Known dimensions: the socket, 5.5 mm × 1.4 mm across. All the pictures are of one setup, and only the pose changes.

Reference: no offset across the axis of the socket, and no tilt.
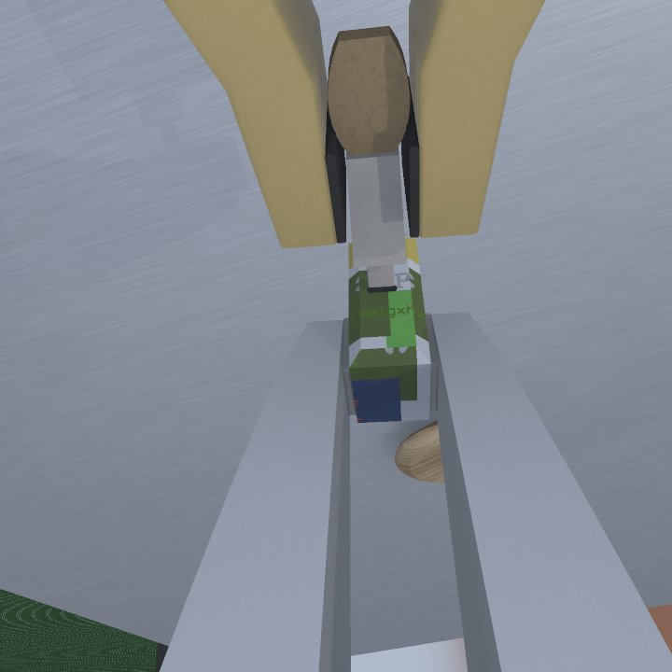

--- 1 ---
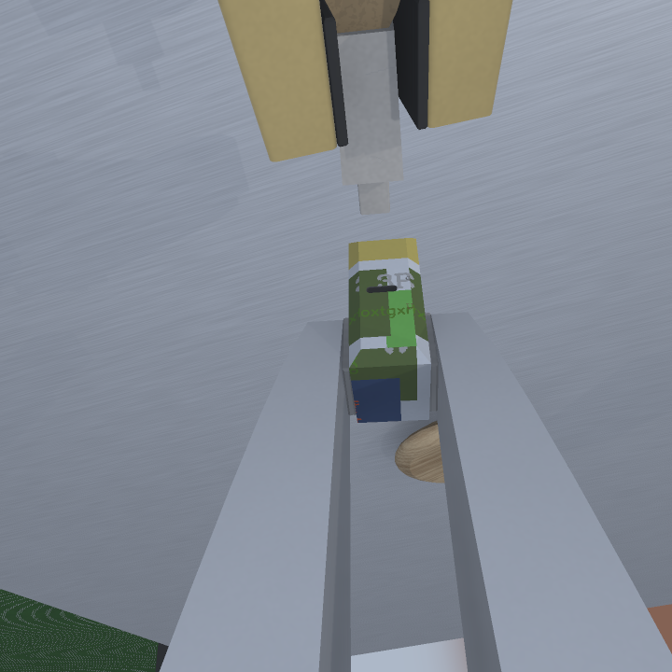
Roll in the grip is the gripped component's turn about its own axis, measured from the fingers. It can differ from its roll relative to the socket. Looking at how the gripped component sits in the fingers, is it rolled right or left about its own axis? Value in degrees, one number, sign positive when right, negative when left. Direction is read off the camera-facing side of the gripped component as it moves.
-13
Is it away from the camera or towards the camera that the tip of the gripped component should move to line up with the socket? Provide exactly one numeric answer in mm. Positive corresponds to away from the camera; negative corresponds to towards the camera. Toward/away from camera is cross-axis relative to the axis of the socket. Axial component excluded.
0.0
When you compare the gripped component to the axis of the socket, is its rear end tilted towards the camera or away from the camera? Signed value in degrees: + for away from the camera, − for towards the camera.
0
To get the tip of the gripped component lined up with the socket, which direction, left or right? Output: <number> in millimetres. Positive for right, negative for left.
0.2
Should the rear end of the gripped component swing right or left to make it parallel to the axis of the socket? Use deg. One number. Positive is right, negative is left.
0
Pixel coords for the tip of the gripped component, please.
[375, 212]
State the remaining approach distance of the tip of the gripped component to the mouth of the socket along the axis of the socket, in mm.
18.0 mm
